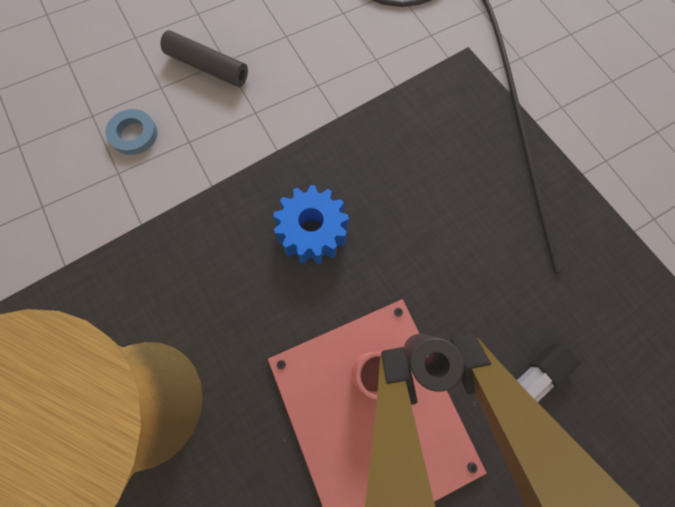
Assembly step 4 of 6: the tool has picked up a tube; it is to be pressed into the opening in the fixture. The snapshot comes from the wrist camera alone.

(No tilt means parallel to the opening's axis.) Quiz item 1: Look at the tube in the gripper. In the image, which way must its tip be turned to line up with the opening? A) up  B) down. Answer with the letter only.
B
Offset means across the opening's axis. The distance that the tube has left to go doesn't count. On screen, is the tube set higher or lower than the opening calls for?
higher
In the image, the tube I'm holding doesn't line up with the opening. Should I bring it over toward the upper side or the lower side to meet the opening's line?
lower
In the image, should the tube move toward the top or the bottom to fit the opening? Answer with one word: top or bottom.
bottom
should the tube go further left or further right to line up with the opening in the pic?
further left
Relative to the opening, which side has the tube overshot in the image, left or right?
Right
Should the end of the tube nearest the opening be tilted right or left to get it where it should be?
left
